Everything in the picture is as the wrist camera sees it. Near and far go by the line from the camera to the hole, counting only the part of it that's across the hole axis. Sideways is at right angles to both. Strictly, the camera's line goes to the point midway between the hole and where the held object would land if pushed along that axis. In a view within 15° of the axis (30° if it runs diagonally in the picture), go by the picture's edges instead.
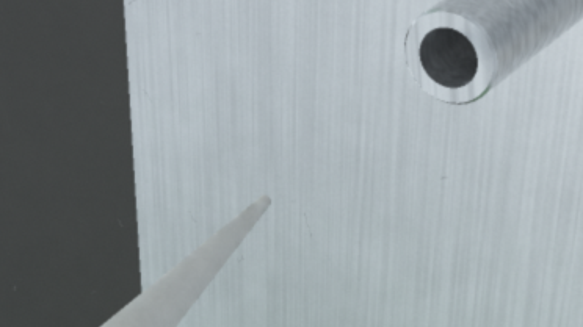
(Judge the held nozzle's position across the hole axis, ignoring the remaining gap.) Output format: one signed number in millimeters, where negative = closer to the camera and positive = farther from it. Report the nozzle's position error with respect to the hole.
0.8
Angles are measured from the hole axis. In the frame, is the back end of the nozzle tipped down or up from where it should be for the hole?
down
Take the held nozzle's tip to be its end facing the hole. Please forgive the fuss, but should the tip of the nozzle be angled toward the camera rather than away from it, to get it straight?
Yes
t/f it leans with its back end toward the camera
true
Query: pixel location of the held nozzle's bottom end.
[265, 200]
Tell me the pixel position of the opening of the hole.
[448, 57]
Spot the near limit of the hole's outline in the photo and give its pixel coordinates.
[470, 41]
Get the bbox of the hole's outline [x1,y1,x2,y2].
[419, 27, 477, 88]
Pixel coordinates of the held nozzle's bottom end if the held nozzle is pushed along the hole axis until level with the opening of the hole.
[447, 65]
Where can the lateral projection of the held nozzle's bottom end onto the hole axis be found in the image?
[265, 192]
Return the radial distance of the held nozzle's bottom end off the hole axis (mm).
1.1 mm
